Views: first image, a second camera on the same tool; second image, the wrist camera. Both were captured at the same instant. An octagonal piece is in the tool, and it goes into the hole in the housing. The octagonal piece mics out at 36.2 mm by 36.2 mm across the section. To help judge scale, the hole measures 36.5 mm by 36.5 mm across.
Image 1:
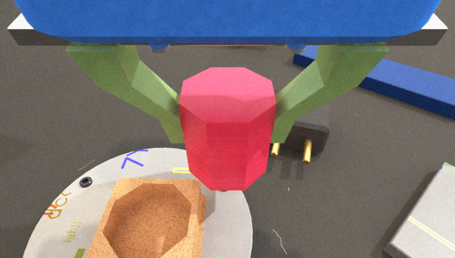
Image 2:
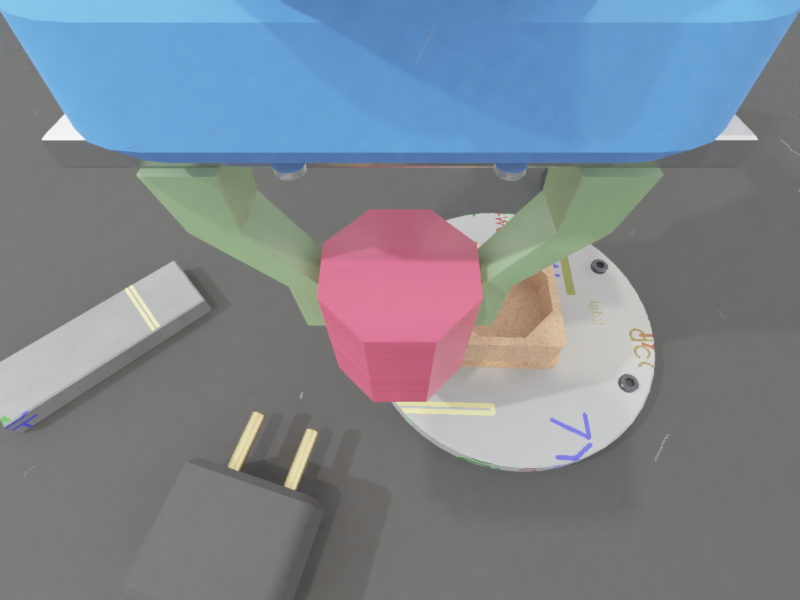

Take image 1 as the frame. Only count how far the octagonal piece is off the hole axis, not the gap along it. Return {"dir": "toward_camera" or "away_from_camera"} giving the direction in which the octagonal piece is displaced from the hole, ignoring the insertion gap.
{"dir": "away_from_camera"}
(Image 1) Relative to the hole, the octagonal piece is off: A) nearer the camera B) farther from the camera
B
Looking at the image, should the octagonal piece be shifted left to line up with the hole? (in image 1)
Yes
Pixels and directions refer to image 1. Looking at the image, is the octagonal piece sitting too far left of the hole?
No
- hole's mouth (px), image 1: [149, 217]
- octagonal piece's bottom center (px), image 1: [227, 159]
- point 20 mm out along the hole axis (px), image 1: [138, 192]
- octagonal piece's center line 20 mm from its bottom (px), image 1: [227, 129]
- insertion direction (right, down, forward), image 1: [0.00, 0.73, 0.68]
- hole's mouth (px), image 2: [498, 291]
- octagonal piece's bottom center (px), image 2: [400, 344]
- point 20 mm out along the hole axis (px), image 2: [510, 257]
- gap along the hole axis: 10 mm
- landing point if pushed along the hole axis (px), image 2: [400, 357]
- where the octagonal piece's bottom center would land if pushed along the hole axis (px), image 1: [227, 171]
